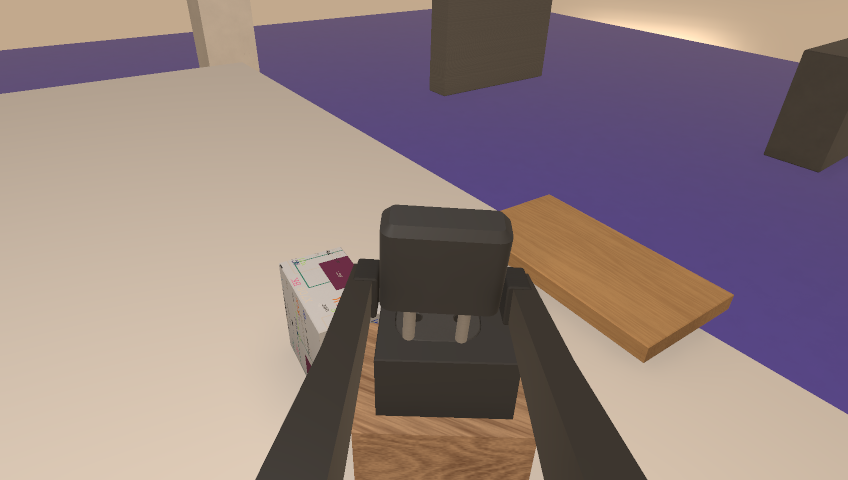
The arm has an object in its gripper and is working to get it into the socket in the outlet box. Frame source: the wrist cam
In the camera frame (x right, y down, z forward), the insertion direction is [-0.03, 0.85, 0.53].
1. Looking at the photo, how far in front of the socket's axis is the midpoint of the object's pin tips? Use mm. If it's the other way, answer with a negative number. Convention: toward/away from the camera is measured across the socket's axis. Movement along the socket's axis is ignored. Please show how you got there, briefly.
Leading end at (434, 338), socket at (438, 317)
Gap along the axis ≈ 16.5 mm
Pushed straight in, it lands at (433, 370)
Its miss has a component of 53.1 px toward the viewer
Scale that way ≈ 1.73 px/mm
Offset = 53.1 / 1.73 = 30.7 mm
So: 30.7

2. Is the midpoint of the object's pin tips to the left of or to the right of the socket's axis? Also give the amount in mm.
Left, 0.9 mm

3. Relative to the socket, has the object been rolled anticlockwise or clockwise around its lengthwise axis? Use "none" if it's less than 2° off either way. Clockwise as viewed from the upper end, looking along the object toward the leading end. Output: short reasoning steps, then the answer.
Across its leading end, its midline runs from (402, 336) to (466, 339)
Matched to the socket, that would run from (402, 336) to (466, 339)
So it's rolled about 0°
So: none

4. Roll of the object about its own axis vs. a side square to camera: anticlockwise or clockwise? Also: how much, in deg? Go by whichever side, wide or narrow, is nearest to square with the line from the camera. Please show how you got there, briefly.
Across its leading end, its midline runs from (402, 336) to (466, 339)
Square to the camera, that would run from (402, 334) to (466, 341)
So it's rolled about 4° anticlockwise
So: Anticlockwise, 4°

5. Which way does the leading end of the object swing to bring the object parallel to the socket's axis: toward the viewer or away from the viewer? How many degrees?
Toward, 6°

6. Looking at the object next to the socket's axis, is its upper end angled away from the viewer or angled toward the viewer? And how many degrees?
Toward, 6°
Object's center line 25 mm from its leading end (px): (439, 288)
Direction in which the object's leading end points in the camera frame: [-0.06, 0.78, 0.62]
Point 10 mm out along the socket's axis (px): (438, 299)
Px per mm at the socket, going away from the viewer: 1.5
